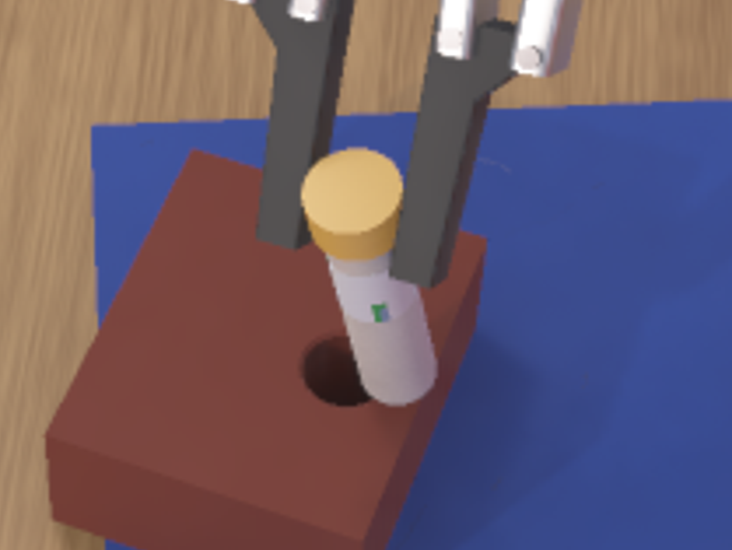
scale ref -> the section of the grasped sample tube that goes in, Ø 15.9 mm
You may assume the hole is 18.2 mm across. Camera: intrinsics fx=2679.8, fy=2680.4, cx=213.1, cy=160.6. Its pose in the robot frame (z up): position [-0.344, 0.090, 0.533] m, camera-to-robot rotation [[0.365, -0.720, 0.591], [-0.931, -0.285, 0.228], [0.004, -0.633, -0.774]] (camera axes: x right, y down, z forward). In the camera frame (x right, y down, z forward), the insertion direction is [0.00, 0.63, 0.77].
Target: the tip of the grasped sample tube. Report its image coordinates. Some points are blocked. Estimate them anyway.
(399, 373)

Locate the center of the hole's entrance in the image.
(345, 368)

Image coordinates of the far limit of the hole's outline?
(348, 333)

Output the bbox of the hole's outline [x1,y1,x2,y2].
[302, 333, 388, 404]

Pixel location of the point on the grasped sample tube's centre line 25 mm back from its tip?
(383, 312)

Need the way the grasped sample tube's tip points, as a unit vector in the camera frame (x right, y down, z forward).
[0.18, 0.56, 0.81]

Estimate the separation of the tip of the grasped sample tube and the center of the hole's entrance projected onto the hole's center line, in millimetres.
5.7

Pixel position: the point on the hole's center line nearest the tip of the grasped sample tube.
(346, 352)

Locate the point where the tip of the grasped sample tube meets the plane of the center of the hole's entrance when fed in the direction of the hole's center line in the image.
(397, 389)

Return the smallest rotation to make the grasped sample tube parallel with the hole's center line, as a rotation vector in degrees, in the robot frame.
[8, 8, 0]

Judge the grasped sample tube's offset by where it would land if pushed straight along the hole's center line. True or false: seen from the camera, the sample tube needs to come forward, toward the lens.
False

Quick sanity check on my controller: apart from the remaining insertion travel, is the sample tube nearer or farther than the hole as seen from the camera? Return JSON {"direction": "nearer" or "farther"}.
{"direction": "nearer"}

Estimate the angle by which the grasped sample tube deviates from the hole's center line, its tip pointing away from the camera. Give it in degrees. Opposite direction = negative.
6

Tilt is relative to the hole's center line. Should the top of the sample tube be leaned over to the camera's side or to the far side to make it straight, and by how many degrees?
To the far side, 6 degrees.

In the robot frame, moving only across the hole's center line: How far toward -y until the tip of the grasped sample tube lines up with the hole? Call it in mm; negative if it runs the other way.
-12.0

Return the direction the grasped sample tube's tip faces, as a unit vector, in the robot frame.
[0.14, -0.15, -0.98]

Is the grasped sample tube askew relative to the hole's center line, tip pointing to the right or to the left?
Right

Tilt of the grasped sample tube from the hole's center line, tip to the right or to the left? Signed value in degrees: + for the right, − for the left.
10
